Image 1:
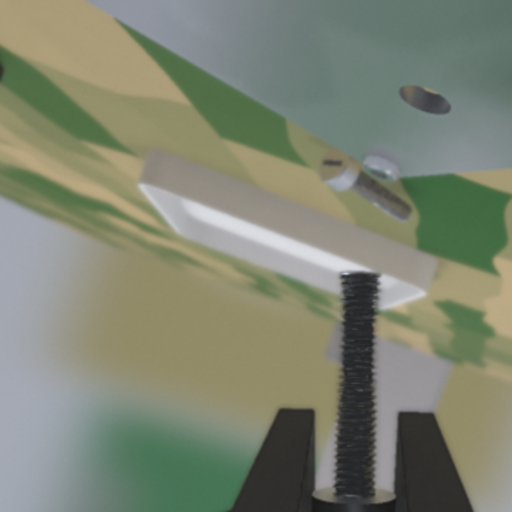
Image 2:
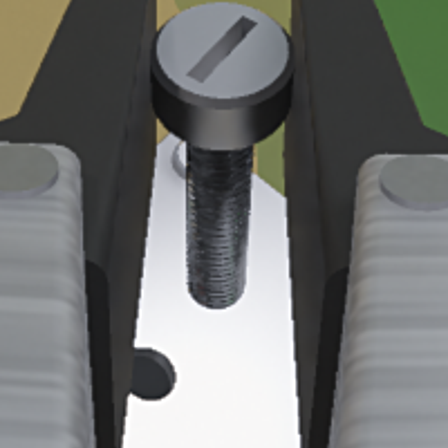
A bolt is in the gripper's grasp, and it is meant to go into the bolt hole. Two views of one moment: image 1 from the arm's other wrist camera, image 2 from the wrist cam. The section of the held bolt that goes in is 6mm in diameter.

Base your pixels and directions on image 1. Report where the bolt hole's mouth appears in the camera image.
[424, 100]

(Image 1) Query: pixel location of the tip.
[360, 272]

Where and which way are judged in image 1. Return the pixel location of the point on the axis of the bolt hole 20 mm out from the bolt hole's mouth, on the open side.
[372, 250]

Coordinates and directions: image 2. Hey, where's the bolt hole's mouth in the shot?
[147, 374]

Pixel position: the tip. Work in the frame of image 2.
[216, 286]

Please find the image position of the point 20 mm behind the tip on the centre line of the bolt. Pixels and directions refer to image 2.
[219, 166]

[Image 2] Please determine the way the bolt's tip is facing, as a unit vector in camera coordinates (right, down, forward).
[-0.02, 0.73, 0.68]

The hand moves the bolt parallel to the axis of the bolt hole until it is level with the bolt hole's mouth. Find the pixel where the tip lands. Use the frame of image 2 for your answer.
[152, 374]

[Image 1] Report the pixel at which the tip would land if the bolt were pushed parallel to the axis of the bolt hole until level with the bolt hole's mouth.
[420, 98]

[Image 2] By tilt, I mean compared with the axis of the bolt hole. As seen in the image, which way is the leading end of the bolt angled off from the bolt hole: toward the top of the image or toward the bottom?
bottom

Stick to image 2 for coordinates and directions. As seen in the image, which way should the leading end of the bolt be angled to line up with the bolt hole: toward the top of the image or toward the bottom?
top

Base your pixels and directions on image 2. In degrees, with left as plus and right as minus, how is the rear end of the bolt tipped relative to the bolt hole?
+18°
